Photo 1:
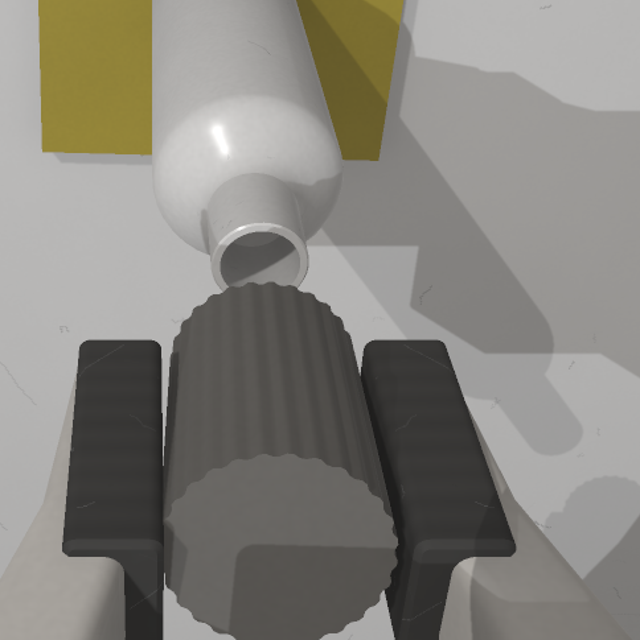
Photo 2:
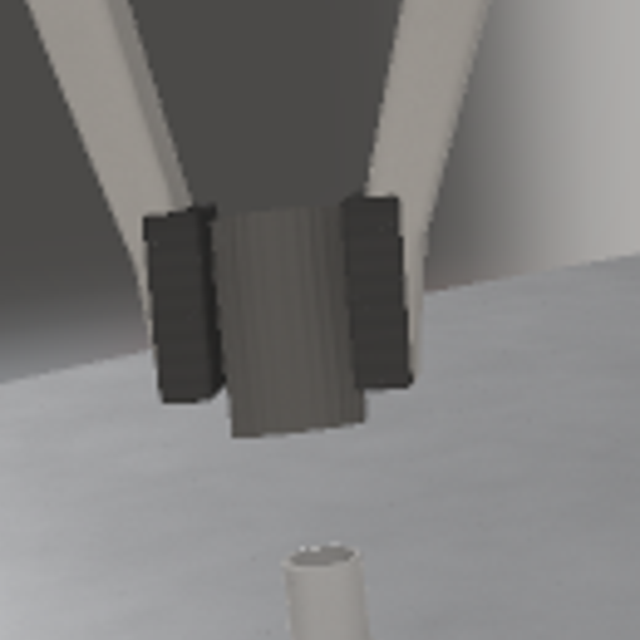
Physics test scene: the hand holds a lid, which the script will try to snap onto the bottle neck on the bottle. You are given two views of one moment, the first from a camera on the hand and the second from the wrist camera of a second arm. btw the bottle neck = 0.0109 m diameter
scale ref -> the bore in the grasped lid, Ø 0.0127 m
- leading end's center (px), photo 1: [262, 364]
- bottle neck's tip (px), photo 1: [260, 265]
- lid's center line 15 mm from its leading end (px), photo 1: [269, 452]
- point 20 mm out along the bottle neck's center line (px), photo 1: [276, 381]
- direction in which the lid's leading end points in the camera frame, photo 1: [0.05, -0.40, 0.91]
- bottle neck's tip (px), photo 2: [321, 556]
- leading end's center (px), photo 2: [300, 429]
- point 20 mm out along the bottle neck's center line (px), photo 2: [307, 410]
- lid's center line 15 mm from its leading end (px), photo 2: [287, 315]
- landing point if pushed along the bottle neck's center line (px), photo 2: [313, 556]
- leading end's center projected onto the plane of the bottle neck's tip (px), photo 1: [249, 264]

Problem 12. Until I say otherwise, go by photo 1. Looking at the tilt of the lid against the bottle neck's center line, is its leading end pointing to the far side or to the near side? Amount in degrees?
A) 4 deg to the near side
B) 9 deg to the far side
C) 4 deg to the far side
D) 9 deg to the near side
B

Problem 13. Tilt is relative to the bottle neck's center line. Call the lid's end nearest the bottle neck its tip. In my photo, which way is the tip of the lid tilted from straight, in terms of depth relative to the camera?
Away from the camera

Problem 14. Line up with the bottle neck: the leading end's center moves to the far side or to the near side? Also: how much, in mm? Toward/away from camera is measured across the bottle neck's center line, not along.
0 mm

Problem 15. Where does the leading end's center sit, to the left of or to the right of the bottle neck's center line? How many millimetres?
left, 1 mm

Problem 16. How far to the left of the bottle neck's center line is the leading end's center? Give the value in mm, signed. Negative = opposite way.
1

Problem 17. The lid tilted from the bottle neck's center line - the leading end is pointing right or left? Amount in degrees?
right, 1 deg
